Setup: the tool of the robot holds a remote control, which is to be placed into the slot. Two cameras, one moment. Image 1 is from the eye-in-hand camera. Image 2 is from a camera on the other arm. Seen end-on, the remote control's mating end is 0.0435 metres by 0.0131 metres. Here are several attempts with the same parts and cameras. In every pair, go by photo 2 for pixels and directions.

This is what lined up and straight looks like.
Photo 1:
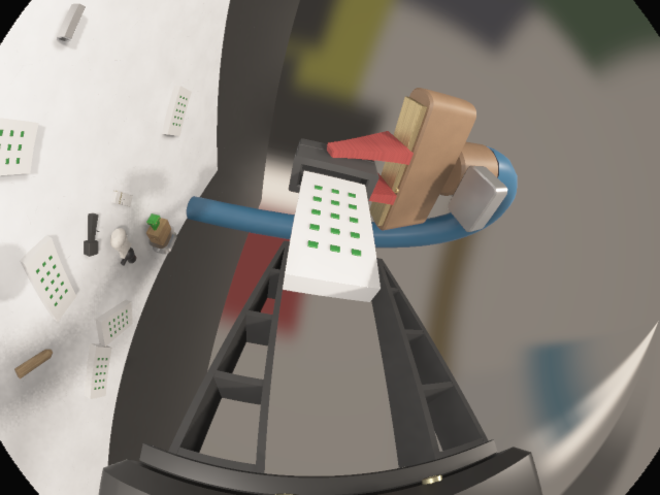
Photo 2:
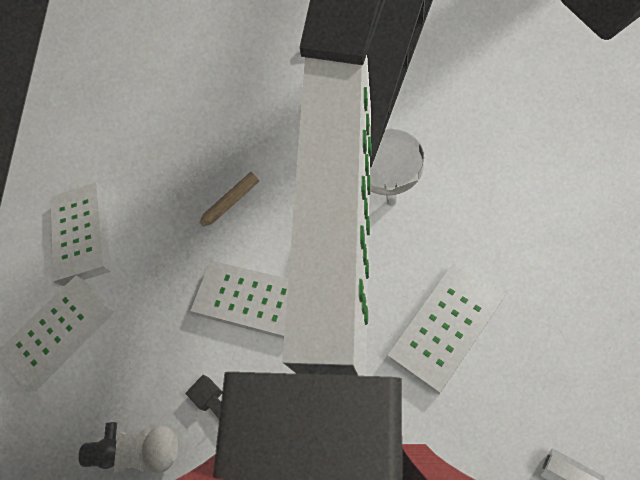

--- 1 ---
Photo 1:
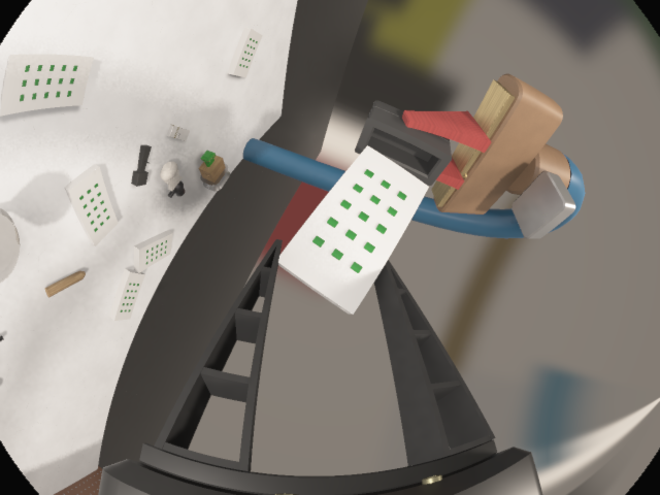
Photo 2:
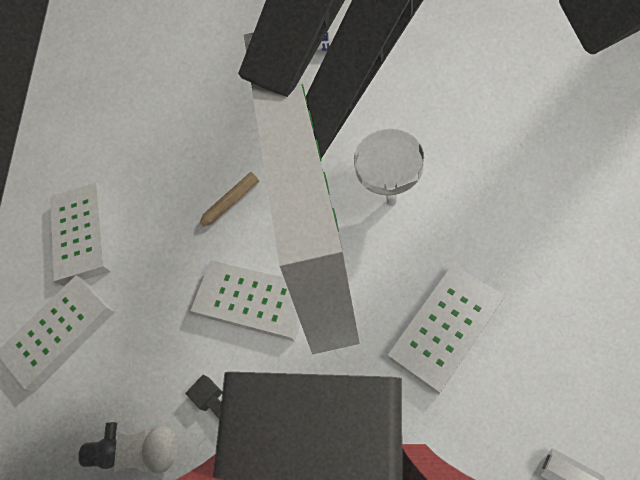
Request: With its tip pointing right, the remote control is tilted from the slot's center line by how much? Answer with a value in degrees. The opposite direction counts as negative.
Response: +12.7
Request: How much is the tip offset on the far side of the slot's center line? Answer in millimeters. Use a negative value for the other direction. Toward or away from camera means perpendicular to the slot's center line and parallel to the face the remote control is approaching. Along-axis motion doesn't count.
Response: +2.6
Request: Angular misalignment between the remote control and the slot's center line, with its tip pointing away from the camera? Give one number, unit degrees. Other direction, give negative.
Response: -16.3
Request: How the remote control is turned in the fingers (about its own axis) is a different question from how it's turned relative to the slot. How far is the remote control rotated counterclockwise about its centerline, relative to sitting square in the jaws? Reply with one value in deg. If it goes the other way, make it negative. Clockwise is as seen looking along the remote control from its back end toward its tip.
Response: +7.4
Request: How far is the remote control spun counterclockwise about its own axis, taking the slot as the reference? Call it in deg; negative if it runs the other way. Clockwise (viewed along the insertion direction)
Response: +0.3

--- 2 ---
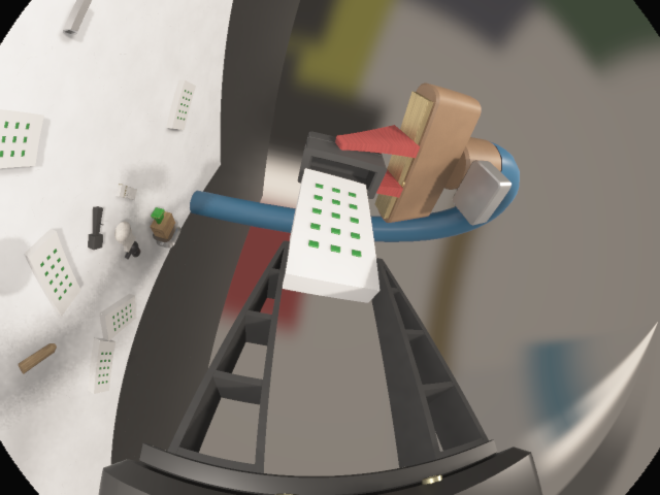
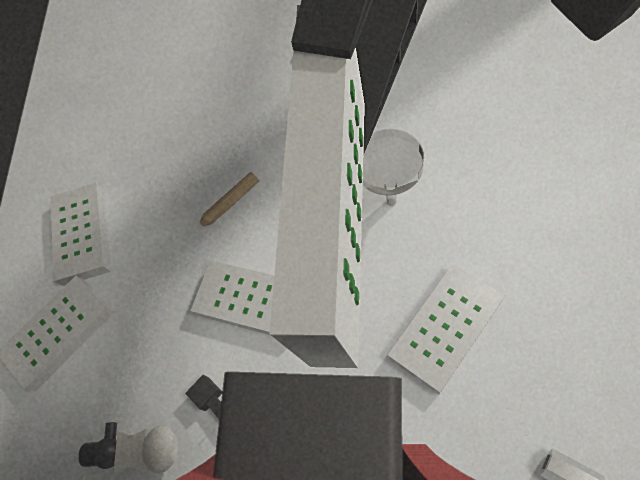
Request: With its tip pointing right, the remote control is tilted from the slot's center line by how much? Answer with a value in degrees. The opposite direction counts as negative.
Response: 0.0
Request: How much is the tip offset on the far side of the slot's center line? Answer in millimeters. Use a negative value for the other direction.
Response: +5.7
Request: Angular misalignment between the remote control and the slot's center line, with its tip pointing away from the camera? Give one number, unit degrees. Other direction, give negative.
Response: 0.0
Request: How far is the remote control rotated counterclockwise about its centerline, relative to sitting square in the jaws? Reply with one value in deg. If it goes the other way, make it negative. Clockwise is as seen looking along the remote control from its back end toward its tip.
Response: -2.3
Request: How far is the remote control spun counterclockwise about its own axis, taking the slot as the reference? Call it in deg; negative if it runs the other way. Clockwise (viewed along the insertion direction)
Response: -2.3

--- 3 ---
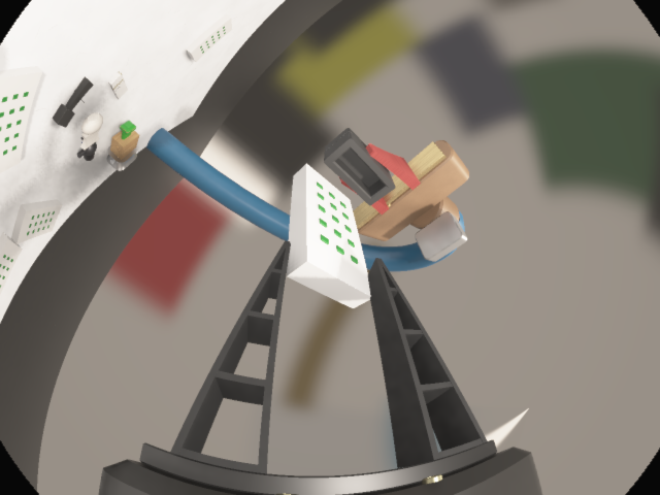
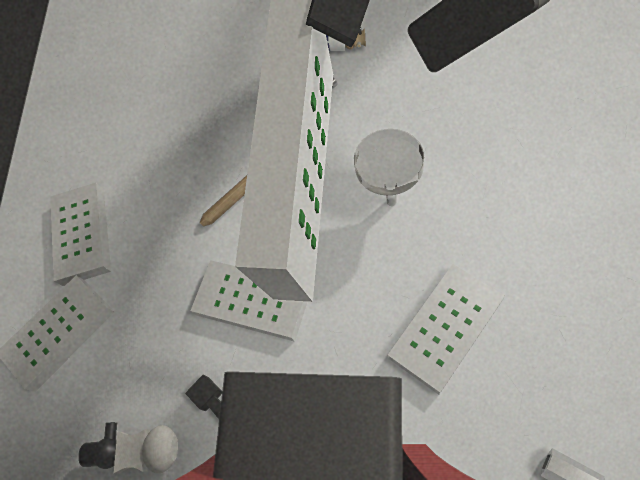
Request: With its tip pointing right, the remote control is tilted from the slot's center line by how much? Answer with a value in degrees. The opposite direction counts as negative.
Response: -1.8
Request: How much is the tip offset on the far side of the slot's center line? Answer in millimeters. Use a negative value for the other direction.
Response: +27.8
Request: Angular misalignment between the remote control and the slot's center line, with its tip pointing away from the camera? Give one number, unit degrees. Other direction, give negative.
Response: +4.9
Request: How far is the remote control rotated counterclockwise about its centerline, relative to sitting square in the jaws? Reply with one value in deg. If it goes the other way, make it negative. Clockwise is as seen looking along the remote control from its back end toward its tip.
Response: -31.2
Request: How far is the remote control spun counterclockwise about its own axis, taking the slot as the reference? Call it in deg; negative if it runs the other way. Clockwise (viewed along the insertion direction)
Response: -0.1

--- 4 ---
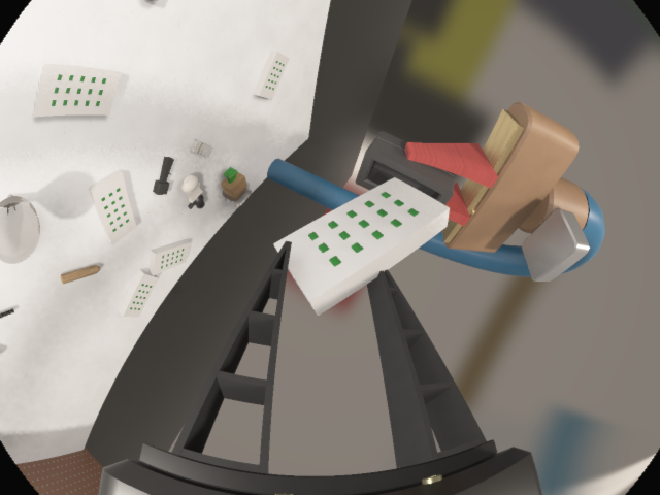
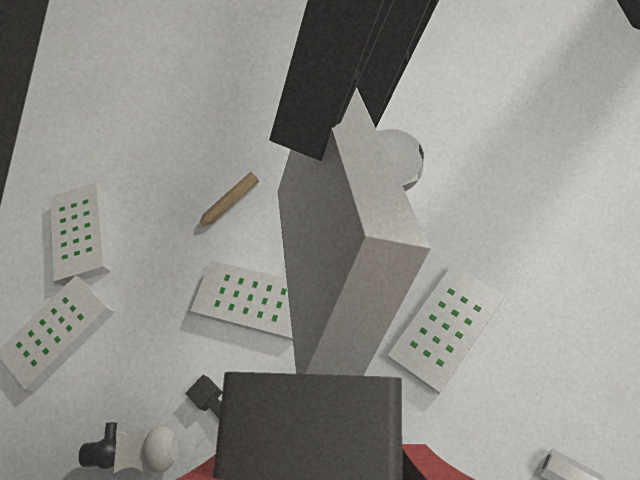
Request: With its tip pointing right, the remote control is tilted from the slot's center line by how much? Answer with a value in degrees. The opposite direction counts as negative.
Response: +10.2
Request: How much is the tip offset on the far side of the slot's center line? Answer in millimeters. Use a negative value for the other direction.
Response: -12.5
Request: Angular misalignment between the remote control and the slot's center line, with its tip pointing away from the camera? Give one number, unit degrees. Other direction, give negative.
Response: -31.8
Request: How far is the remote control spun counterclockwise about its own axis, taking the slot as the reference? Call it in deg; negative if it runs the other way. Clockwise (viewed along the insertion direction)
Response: +26.1
